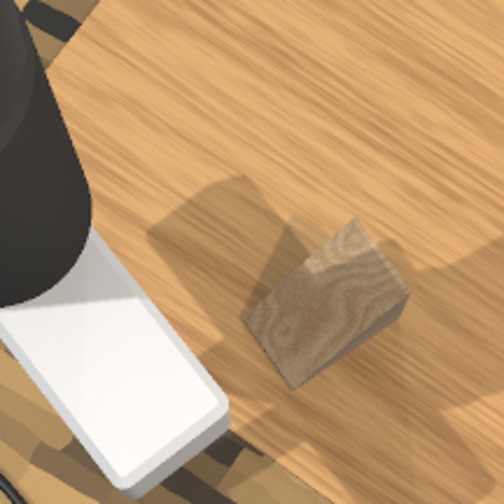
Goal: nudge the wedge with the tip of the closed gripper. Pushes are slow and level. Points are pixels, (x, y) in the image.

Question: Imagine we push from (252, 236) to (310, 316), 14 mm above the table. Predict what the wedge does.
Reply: It slides, and turns counterclockwise by about 35° (seen from above).
